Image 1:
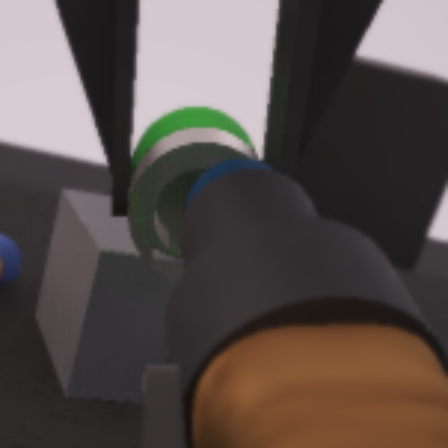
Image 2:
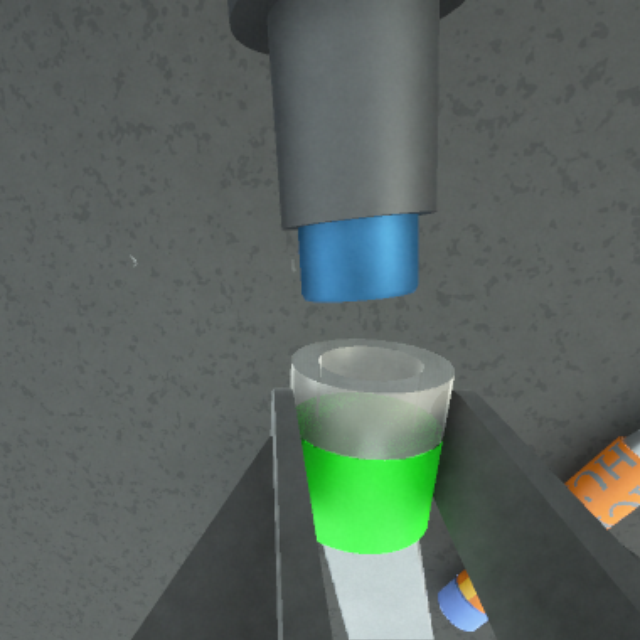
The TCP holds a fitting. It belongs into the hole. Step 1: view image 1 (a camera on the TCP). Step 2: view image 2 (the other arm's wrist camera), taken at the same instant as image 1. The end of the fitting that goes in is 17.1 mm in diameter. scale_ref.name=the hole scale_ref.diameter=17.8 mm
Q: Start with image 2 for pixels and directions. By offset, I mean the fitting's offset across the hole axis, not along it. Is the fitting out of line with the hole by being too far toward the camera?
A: Yes

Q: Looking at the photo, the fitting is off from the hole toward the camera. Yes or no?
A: Yes

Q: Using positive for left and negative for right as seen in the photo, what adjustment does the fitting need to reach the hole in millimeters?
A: -2.8 mm

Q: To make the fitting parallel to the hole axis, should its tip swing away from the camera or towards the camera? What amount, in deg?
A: 6.2° away

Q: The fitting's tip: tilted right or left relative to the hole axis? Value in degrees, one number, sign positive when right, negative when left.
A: 6.9
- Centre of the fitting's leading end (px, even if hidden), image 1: [235, 203]
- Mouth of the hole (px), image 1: [201, 215]
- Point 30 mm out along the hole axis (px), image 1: [211, 276]
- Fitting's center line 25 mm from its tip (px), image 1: [263, 277]
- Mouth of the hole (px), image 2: [370, 362]
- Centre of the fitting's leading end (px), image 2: [358, 295]
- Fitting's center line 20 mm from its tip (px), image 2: [354, 151]
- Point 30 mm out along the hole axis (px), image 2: [389, 174]
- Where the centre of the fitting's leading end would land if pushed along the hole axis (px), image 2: [351, 376]
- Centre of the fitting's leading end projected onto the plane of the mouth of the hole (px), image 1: [228, 181]

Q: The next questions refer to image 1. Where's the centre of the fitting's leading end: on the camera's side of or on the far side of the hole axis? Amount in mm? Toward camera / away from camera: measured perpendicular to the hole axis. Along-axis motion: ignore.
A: 5.0 mm to the camera's side

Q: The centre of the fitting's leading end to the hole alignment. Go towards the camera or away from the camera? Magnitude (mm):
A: 5.0 mm away

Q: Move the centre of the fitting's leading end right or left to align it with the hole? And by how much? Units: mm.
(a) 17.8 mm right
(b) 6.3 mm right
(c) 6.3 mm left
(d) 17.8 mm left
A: c

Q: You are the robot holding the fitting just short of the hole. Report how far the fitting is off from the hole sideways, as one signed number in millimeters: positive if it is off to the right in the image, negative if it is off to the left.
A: +6.3 mm
